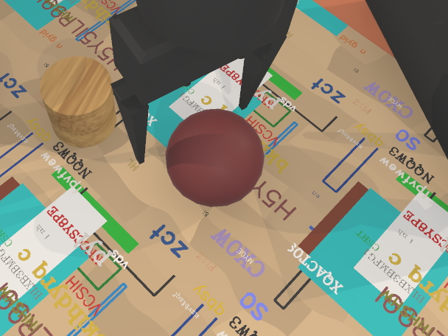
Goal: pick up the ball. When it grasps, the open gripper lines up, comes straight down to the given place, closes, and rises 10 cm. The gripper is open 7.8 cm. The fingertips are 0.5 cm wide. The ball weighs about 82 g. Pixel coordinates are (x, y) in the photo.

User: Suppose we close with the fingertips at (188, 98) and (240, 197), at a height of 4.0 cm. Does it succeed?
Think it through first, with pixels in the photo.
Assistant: Way in: clear.
The fingers overlap it by 2.4 cm from their tips.
Width at the pads: 6.0 cm
Once gripped, the pads press on it about 10° from head-on.
Weight: about 82 g
Center of mass: (214, 158), 0.0 cm horizontally from the middle of where it's gripped
The pads can hold that.
Answer: Yes.
